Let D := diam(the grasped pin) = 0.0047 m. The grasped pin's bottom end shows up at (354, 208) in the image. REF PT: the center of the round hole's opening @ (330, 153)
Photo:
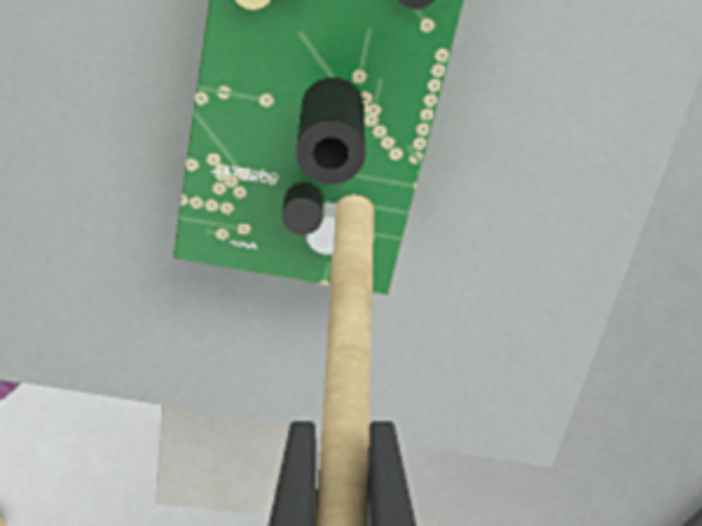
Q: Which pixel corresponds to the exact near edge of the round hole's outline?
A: (331, 136)
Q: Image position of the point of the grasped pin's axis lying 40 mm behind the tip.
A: (343, 472)
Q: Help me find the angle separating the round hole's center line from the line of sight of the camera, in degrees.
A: 25°
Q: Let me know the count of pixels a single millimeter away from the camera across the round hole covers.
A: 6.7
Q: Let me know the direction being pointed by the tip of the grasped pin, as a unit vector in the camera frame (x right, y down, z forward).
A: [0.03, -0.61, 0.79]
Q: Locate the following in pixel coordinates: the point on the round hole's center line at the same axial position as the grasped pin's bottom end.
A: (328, 203)
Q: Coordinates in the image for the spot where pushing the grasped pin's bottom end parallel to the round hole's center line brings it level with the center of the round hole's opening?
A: (354, 158)
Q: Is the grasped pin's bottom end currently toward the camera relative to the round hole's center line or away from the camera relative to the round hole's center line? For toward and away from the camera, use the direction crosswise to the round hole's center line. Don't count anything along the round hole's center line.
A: away
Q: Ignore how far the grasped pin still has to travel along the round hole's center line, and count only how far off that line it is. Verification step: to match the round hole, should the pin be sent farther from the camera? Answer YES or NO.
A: NO
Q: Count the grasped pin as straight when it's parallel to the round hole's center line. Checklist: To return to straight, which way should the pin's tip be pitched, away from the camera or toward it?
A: The tip should be pitched 10° away from the camera.
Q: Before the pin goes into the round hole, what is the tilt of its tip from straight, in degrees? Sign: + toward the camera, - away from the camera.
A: +10°
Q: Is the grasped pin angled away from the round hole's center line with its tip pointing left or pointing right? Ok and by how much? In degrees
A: right, 1°
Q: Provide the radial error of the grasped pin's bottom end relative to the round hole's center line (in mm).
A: 3 mm
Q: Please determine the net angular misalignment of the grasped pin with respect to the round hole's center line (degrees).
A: 10°
